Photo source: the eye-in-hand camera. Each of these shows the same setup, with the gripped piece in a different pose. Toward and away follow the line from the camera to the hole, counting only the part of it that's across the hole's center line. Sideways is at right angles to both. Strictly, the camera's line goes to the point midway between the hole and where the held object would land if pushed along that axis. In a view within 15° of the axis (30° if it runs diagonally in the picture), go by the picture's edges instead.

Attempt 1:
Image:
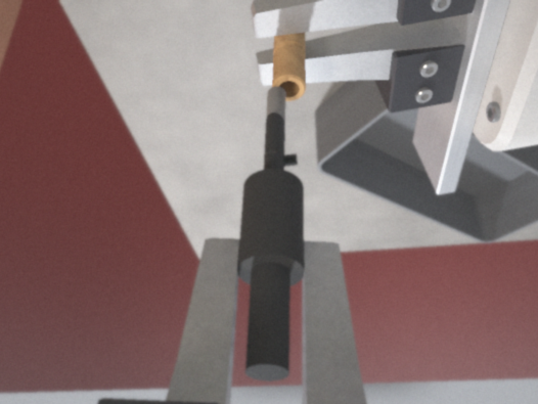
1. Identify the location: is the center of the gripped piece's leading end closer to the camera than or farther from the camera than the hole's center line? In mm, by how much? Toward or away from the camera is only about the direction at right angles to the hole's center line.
farther, 1 mm
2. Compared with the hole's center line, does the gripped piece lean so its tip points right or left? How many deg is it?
0.0°
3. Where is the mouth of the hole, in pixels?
(288, 89)
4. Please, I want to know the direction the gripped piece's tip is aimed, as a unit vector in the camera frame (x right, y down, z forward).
[0.05, -0.82, 0.57]
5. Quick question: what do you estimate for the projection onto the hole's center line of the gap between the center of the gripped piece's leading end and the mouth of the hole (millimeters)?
0 mm

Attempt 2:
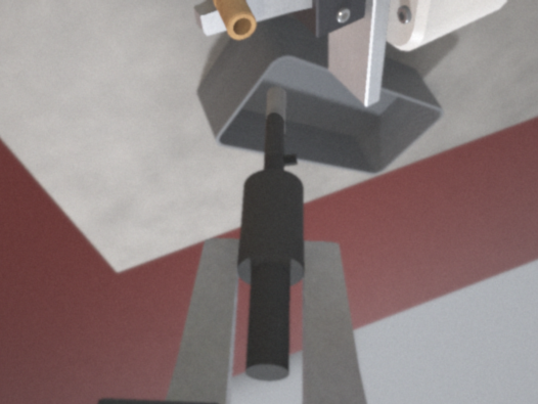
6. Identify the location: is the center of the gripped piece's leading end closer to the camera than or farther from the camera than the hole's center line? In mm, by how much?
farther, 1 mm
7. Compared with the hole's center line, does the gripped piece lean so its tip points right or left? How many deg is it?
right, 18.7°
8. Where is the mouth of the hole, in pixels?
(242, 26)
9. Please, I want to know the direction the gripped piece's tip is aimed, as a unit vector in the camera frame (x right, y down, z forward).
[0.05, -0.82, 0.57]
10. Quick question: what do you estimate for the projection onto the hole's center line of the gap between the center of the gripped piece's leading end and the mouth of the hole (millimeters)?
24 mm
